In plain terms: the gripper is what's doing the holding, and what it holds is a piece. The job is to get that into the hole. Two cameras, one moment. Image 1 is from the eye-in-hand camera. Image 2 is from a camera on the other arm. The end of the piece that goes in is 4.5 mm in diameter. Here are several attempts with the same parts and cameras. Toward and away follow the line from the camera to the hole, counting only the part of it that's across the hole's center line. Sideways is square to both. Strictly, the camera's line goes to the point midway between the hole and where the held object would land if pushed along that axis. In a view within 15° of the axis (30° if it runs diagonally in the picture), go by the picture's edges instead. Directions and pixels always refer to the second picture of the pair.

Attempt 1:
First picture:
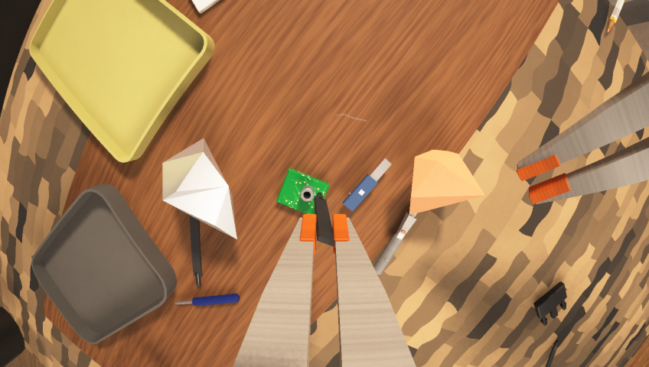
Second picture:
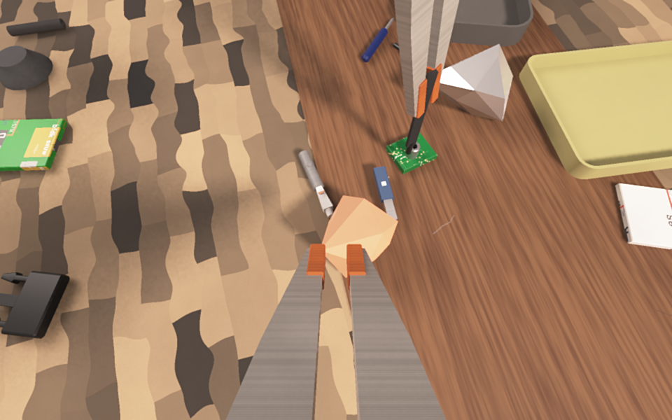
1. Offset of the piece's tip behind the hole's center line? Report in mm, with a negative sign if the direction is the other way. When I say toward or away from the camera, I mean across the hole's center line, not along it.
-8
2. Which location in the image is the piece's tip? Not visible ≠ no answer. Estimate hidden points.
[408, 152]
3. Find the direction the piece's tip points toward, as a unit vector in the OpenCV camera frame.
[0.04, 0.39, 0.92]

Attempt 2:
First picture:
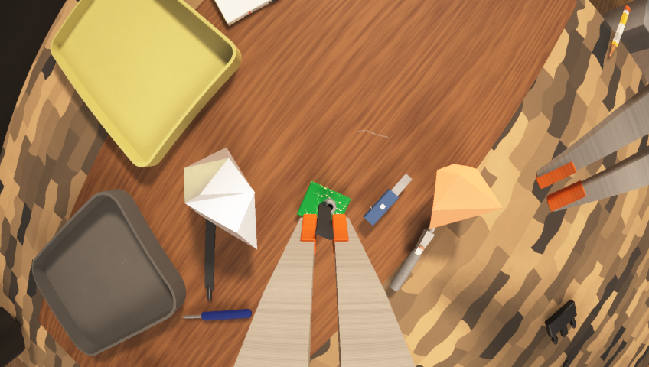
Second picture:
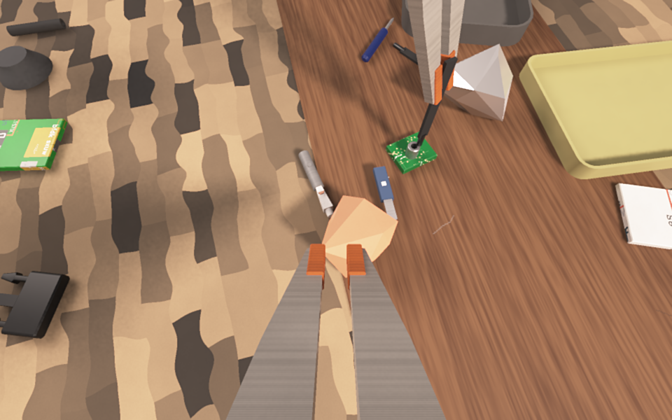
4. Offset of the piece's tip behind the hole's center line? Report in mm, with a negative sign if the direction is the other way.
3
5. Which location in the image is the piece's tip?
[419, 144]
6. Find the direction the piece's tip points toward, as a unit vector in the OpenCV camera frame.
[0.00, 0.42, 0.91]

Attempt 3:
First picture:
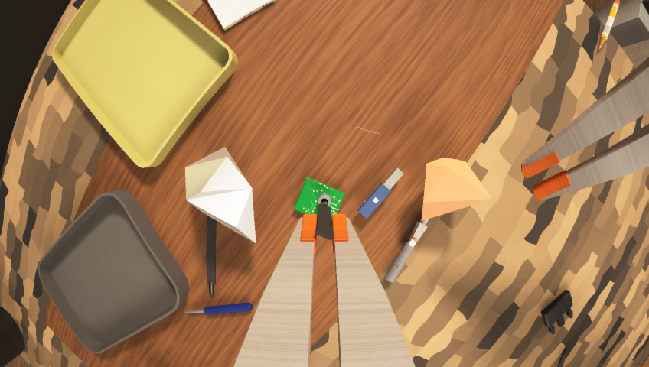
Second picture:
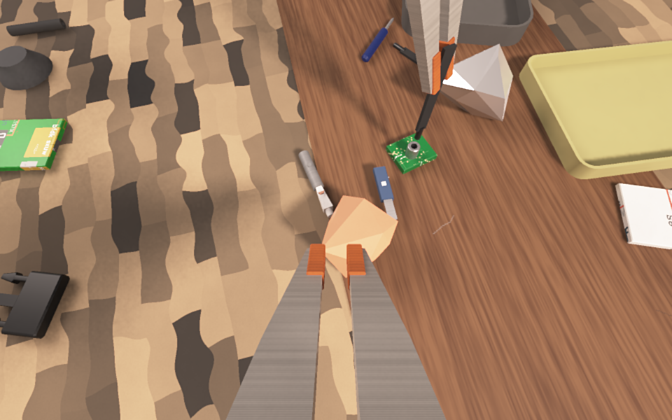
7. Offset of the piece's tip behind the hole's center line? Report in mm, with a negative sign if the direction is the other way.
0
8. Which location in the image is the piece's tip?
[417, 137]
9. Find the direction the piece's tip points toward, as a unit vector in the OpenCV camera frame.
[0.00, 0.42, 0.91]
